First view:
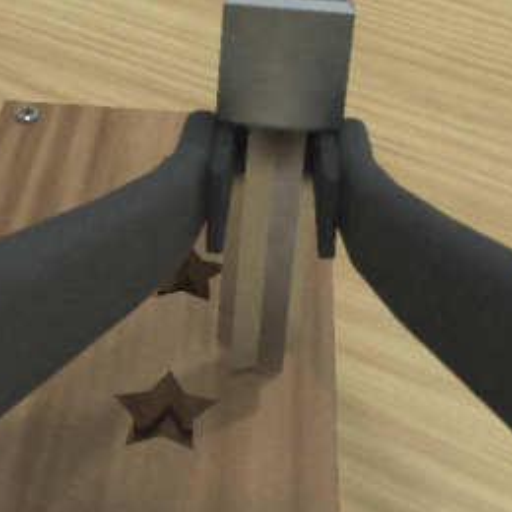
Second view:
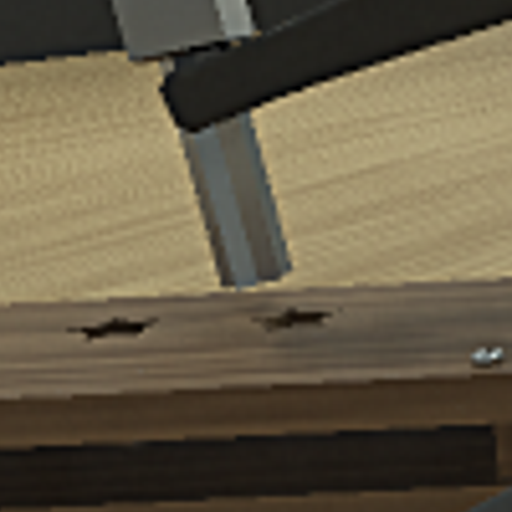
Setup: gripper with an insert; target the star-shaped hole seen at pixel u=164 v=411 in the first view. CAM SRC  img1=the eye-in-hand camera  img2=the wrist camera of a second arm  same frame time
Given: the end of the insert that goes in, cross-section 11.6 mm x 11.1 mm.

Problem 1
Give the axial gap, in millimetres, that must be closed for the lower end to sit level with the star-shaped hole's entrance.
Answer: 3.9 mm
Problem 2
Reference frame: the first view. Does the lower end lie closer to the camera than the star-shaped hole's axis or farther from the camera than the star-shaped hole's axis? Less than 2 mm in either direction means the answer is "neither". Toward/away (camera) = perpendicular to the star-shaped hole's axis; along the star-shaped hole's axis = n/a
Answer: farther
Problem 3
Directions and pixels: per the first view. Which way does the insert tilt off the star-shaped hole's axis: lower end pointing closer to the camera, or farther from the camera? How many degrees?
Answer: 9° closer
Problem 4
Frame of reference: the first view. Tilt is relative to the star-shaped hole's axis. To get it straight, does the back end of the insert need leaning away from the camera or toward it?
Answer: Toward the camera
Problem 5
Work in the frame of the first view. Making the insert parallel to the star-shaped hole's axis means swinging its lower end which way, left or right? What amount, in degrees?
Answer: 1° right
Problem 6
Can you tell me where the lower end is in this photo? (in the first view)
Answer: (256, 350)
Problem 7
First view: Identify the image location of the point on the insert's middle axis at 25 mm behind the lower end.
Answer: (271, 193)
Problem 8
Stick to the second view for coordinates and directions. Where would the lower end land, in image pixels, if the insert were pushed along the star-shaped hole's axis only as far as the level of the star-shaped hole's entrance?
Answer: (261, 304)
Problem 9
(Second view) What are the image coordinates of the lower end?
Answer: (258, 281)
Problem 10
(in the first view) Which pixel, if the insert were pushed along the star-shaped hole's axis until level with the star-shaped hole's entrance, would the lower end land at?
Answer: (255, 370)
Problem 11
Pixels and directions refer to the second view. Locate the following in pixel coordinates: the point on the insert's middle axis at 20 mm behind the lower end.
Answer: (225, 161)
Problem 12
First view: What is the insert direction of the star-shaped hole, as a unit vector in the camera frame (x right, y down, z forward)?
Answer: [-0.08, 0.86, 0.51]
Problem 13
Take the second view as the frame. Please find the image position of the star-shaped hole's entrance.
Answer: (293, 319)
